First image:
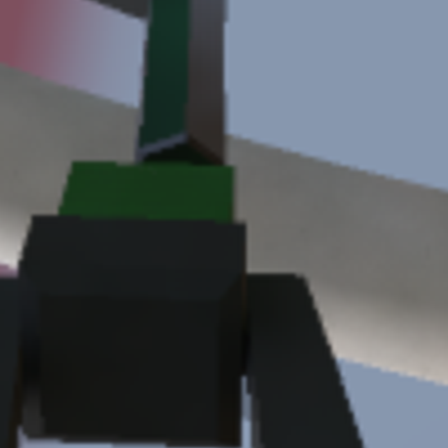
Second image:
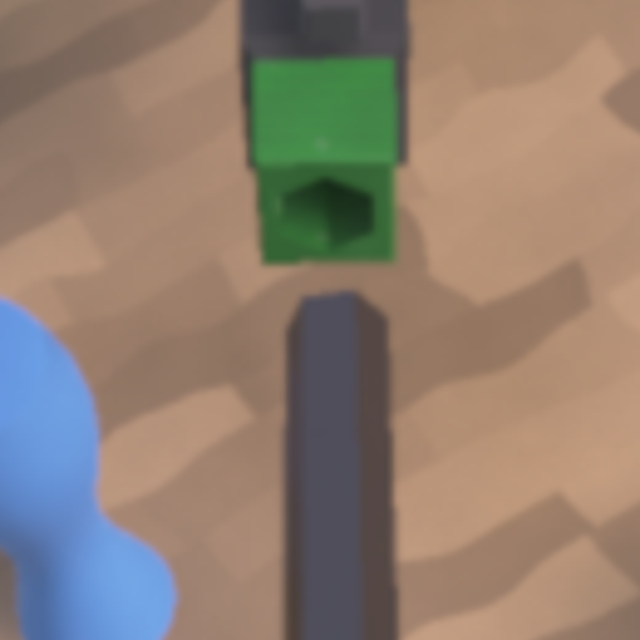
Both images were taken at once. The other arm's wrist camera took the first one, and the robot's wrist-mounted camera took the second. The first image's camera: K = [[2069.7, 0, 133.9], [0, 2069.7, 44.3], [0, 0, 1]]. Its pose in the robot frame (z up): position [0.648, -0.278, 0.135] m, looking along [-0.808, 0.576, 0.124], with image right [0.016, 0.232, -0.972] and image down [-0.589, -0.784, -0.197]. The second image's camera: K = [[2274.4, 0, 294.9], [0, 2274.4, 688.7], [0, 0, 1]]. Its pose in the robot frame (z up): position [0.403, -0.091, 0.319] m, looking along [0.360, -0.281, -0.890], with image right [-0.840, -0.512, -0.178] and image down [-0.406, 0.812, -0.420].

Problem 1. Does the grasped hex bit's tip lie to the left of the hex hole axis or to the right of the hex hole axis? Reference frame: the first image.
Right

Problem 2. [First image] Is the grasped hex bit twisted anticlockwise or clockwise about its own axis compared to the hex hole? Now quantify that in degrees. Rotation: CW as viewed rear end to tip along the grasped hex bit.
Clockwise, 21°

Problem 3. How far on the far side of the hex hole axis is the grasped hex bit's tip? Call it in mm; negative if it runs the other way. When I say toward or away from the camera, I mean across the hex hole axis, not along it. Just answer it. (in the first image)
+0.6

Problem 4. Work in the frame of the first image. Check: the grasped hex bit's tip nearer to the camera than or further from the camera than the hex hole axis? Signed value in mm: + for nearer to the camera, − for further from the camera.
-0.6

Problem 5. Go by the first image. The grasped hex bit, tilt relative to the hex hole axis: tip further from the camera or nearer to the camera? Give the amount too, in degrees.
Nearer, 1°

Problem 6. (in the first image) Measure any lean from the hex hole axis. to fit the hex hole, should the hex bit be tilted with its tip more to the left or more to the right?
left

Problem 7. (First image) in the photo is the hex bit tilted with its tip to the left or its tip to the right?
right
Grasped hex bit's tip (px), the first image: (177, 180)
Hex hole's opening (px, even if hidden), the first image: (154, 228)
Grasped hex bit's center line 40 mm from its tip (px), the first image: (184, 26)
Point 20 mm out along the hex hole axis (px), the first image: (171, 135)
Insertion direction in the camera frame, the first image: [-0.09, 0.36, -0.93]
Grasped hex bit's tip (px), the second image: (336, 320)
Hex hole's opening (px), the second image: (326, 214)
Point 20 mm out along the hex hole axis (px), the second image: (328, 388)
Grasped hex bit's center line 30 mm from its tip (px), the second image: (340, 591)
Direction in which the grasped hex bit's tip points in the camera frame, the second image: [0.00, -0.83, 0.56]
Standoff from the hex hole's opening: 11.4 mm
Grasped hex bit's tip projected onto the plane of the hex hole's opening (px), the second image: (335, 223)
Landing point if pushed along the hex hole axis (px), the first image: (168, 236)
